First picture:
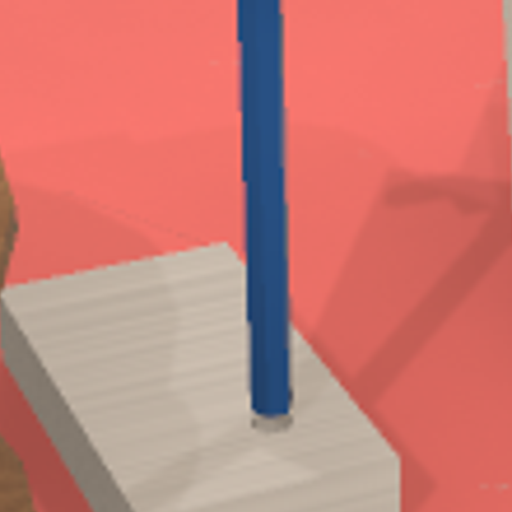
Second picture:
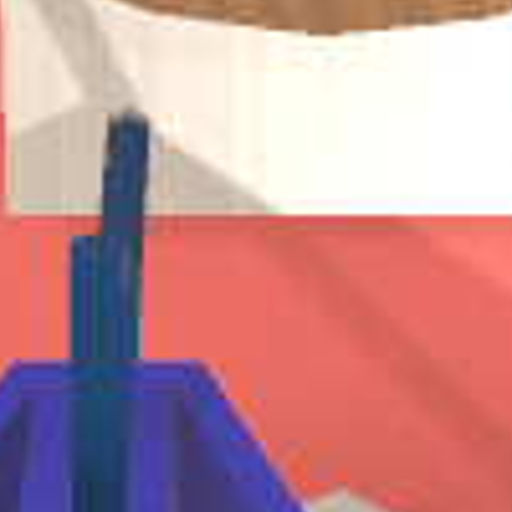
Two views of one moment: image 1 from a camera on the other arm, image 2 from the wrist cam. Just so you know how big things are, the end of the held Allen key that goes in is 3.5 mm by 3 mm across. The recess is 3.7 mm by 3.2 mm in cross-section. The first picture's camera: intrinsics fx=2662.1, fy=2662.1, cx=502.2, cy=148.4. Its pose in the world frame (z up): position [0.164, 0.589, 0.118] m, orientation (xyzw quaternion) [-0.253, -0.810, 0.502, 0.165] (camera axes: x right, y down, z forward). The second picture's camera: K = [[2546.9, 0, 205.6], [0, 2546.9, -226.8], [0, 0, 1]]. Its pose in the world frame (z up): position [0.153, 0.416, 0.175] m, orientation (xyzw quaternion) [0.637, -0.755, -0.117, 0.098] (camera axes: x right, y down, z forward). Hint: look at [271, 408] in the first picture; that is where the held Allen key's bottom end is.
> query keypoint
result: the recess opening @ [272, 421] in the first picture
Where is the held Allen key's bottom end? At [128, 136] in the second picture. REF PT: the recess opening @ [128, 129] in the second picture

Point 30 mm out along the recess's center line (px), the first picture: [261, 72]
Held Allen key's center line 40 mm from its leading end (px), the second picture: [107, 442]
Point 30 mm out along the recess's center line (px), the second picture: [114, 342]
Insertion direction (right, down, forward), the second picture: [0.00, -0.30, 0.95]
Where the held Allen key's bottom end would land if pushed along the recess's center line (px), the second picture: [128, 129]
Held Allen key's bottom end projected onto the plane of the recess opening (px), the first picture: [272, 421]
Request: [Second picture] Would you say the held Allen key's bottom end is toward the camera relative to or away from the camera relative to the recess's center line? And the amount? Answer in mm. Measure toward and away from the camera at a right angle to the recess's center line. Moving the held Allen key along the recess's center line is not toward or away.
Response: 0.0 mm
